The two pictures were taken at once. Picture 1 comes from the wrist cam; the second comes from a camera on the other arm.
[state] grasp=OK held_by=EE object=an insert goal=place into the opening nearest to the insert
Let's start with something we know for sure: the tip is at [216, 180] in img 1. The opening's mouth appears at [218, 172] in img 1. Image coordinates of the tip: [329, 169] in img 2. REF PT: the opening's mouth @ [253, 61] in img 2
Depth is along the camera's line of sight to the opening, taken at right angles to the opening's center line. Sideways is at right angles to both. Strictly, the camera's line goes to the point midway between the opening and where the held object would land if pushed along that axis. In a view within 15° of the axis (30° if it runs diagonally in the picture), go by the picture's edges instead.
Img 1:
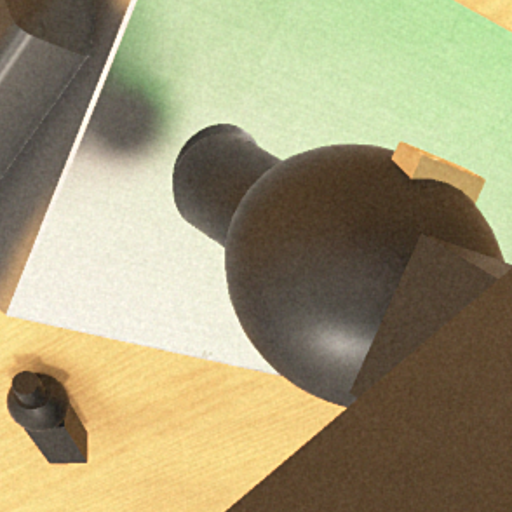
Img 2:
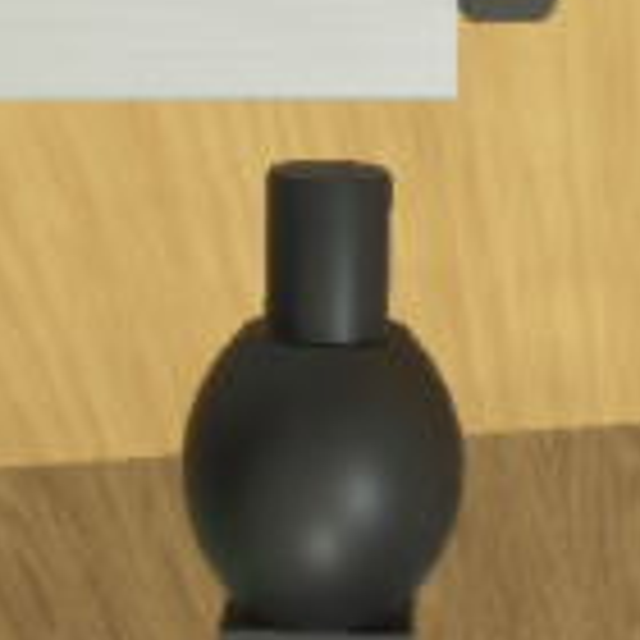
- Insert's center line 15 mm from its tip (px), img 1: [337, 258]
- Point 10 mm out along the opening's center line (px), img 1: [288, 216]
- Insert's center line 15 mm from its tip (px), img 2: [324, 414]
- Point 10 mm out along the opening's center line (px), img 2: [256, 230]
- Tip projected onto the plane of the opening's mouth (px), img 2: [328, 61]
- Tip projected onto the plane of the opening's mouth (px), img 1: [172, 152]

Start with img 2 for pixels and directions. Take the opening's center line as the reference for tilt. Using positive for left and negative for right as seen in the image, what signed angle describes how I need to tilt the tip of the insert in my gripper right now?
2°

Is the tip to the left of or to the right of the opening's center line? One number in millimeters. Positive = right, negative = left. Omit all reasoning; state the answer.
4.4

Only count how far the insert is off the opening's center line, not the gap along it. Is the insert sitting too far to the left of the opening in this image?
No

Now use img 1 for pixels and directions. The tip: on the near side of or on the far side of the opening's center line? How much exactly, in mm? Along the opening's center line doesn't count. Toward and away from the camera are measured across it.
4.3 mm to the near side

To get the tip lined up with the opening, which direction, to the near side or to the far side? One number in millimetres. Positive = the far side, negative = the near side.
4.3
